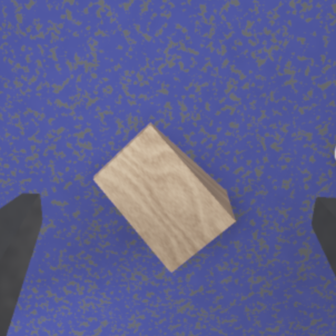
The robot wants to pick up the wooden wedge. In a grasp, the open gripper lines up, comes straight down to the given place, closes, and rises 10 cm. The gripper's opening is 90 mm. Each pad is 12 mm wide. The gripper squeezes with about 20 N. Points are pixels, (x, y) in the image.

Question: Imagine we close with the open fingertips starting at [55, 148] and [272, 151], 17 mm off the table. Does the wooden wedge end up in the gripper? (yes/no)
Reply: no
